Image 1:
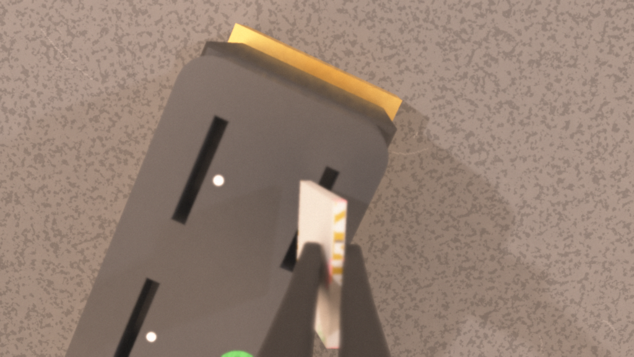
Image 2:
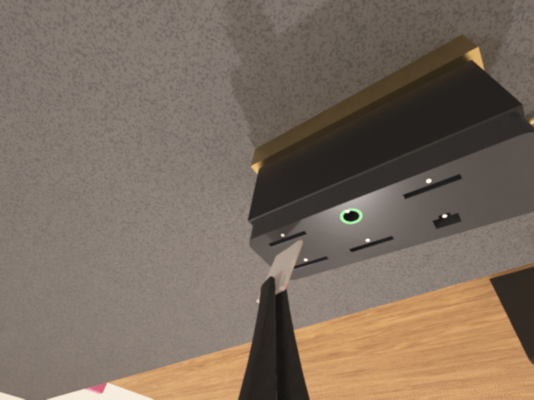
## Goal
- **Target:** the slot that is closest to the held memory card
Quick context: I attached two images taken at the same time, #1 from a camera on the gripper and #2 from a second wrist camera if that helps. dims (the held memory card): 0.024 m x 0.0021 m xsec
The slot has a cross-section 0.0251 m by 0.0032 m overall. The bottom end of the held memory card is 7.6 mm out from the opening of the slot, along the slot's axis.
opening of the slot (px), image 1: x=309, y=220
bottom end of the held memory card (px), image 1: x=302, y=238
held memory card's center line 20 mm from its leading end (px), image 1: x=321, y=259
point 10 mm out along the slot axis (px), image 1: x=306, y=233
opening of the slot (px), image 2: x=287, y=239
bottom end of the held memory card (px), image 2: x=289, y=248
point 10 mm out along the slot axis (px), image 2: x=286, y=253
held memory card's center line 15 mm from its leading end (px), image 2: x=280, y=269
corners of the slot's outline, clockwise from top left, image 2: x=268, y=244, x=304, y=231, x=307, y=234, x=271, y=247
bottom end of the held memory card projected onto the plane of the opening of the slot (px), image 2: x=290, y=238
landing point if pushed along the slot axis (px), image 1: x=305, y=228
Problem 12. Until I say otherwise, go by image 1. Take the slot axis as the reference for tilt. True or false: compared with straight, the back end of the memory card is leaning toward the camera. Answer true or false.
true
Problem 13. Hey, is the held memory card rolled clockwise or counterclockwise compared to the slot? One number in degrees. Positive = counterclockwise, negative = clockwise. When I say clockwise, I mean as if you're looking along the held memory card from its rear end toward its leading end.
21
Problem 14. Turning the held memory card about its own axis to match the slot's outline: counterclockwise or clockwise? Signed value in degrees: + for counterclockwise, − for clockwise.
-21
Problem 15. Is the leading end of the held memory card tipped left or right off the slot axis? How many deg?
12 degrees left
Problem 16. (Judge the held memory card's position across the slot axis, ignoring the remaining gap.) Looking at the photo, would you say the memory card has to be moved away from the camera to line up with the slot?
No
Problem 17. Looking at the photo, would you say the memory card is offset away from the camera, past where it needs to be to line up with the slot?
Yes
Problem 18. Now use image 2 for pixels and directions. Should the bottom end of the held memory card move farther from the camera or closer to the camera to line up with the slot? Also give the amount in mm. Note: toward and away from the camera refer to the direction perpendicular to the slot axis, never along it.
1.0 mm farther
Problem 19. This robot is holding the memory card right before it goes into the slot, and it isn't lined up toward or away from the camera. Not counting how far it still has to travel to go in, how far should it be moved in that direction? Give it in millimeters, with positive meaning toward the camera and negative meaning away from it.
-1.0 mm
